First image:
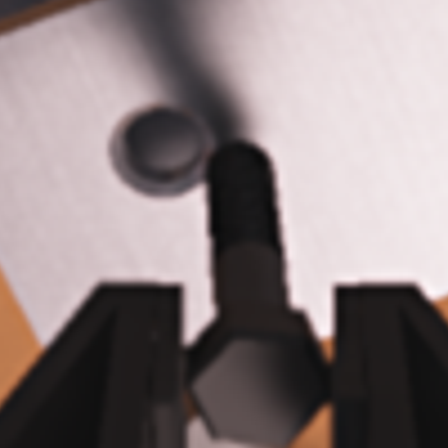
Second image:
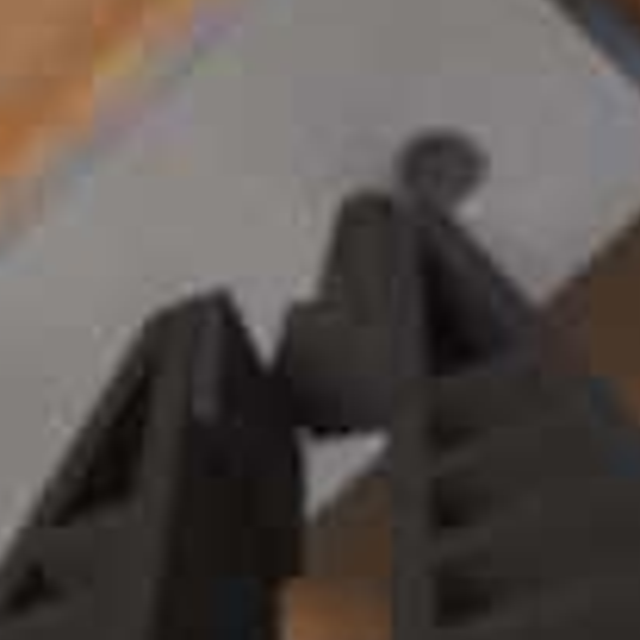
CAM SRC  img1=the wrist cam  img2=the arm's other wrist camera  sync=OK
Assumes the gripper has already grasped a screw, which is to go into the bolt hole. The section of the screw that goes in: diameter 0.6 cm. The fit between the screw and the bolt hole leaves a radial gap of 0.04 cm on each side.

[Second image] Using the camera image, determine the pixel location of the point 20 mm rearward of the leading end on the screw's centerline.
[350, 315]

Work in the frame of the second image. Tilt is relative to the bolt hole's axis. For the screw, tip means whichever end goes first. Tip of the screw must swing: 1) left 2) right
1

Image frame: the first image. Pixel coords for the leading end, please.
[239, 170]

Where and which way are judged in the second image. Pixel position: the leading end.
[371, 223]

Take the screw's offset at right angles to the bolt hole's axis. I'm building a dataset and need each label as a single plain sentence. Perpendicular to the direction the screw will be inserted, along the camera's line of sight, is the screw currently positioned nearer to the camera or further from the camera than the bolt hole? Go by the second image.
It is positioned further from the camera.

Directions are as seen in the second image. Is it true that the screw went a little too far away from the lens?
Yes

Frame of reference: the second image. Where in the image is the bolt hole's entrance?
[441, 177]

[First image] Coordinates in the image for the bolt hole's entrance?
[162, 151]

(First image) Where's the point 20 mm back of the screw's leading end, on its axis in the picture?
[251, 301]

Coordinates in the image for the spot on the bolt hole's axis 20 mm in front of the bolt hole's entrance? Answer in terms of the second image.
[444, 268]

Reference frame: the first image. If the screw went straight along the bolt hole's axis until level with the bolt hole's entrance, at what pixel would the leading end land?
[239, 150]

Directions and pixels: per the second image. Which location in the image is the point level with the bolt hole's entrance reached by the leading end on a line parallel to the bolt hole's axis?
[371, 207]

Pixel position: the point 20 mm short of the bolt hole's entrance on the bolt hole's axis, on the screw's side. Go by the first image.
[152, 269]
